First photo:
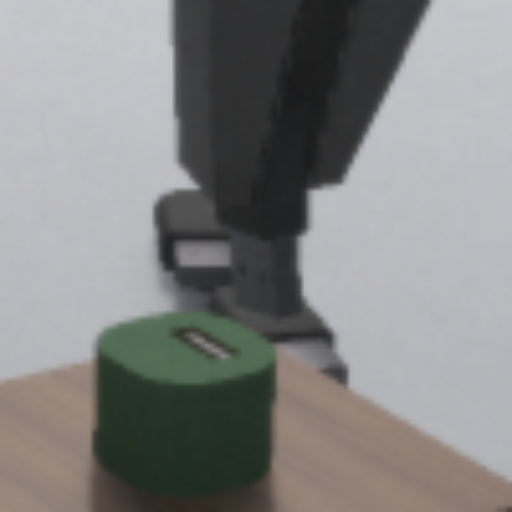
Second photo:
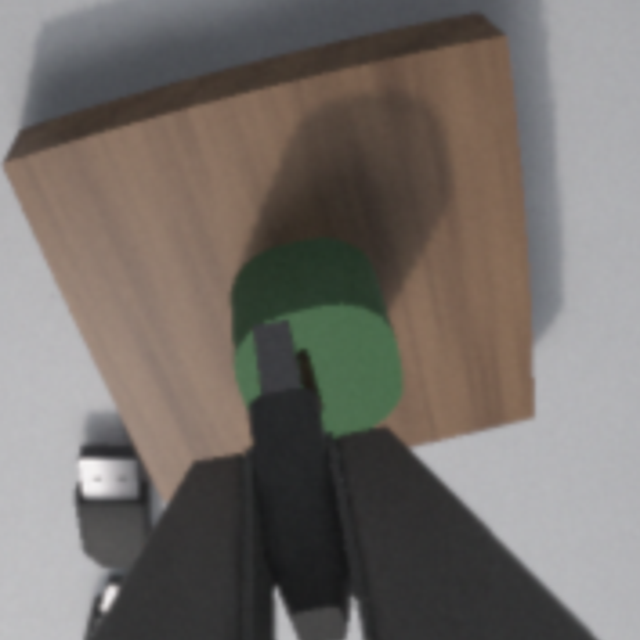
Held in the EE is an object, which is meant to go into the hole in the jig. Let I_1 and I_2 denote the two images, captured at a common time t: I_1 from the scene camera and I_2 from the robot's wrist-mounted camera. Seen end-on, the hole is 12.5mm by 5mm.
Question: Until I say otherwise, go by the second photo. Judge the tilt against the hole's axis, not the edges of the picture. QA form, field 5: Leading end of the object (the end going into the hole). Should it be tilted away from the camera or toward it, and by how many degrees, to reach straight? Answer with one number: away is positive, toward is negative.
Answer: 10°
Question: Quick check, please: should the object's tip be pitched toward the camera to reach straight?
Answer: No
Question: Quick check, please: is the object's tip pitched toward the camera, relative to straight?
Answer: Yes
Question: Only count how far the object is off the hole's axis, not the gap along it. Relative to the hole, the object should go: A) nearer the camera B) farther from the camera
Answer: B
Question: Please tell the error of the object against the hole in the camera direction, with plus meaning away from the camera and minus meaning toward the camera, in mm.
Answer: -14.5 mm
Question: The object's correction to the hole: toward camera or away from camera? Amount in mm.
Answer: Away from camera, 14.5 mm.
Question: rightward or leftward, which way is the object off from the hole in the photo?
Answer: leftward
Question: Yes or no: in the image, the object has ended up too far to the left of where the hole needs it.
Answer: Yes
